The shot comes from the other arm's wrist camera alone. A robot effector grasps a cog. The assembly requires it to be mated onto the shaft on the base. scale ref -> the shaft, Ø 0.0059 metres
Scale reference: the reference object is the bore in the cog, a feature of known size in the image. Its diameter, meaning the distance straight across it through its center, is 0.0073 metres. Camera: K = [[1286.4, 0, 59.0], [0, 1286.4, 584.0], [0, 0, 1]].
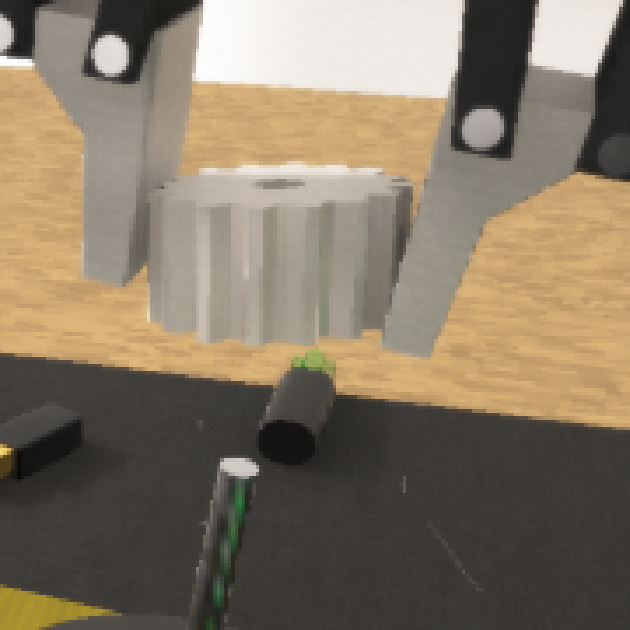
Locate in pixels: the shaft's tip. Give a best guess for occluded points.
(239, 467)
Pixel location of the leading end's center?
(274, 311)
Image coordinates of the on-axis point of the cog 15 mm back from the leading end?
(276, 202)
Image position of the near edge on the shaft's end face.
(237, 476)
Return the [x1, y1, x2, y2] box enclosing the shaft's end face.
[220, 457, 258, 477]
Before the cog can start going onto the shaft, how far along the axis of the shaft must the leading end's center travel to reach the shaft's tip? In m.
0.0256 m
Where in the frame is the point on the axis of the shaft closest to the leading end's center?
(272, 310)
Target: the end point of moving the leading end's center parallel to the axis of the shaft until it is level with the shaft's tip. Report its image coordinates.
(240, 469)
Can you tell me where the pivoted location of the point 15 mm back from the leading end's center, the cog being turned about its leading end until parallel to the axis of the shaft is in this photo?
(296, 207)
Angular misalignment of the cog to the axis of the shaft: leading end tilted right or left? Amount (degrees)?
right, 10.5°
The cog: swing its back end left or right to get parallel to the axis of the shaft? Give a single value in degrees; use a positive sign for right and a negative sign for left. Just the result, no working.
+10.5
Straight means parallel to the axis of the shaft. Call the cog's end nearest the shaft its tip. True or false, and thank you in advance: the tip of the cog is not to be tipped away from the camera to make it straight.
False
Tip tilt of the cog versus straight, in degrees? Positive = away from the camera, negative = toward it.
-6.4°
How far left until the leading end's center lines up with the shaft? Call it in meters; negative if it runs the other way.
+0.0002
